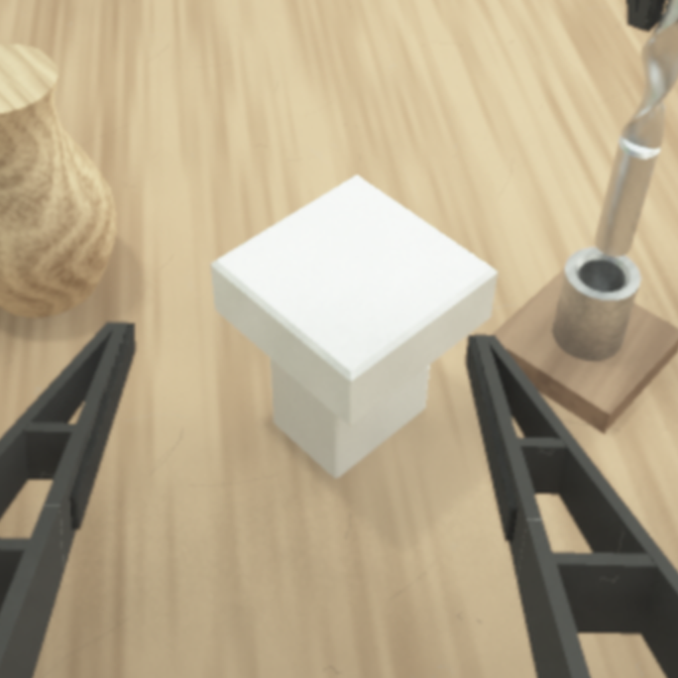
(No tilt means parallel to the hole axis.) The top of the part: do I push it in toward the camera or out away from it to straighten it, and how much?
Out away from the camera, 6.3 degrees

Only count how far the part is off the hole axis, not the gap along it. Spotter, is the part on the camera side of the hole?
No
